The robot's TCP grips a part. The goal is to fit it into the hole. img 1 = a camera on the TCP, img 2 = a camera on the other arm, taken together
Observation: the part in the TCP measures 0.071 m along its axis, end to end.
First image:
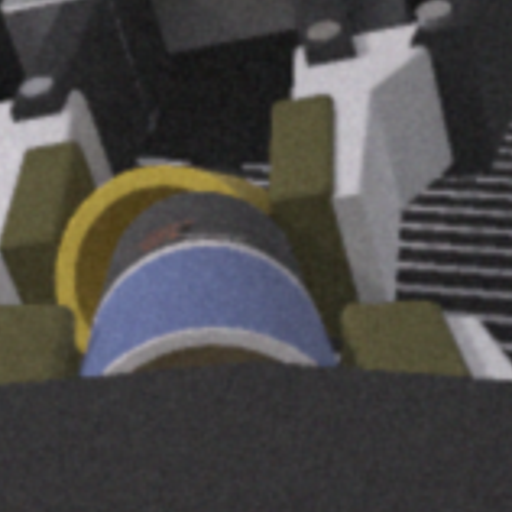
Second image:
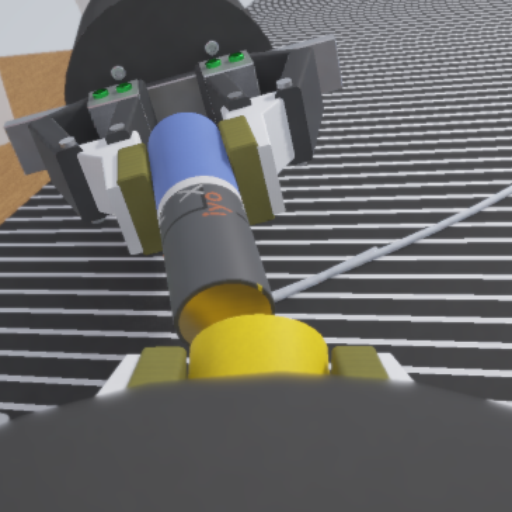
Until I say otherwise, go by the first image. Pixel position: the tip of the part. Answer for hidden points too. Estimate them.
(203, 284)
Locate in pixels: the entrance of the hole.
(162, 277)
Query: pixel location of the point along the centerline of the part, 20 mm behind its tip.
(205, 322)
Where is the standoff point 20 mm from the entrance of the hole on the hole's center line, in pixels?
(116, 282)
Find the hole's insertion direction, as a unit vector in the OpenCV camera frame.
[0.19, 0.09, 0.98]
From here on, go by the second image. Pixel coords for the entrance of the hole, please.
(258, 351)
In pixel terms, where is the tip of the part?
(225, 319)
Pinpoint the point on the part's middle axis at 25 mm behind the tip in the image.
(208, 243)
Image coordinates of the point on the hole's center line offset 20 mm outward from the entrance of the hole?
(257, 269)
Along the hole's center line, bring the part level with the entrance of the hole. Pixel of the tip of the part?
(224, 356)
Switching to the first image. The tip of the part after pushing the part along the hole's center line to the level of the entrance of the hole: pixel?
(219, 282)
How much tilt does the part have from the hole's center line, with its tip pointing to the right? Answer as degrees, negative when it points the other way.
-12.7
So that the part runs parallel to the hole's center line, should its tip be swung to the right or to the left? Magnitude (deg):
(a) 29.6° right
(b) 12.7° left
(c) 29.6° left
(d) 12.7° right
d
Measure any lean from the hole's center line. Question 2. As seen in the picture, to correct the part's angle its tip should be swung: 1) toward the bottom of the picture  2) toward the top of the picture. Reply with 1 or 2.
1
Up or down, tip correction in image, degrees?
Down 9.1°
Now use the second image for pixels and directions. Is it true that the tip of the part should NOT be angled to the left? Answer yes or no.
no
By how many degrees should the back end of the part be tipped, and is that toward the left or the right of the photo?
10.9°, toward the right.
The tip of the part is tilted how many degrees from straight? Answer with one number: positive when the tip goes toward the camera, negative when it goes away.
+11.5°
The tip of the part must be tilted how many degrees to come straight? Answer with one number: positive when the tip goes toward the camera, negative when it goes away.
-11.5°
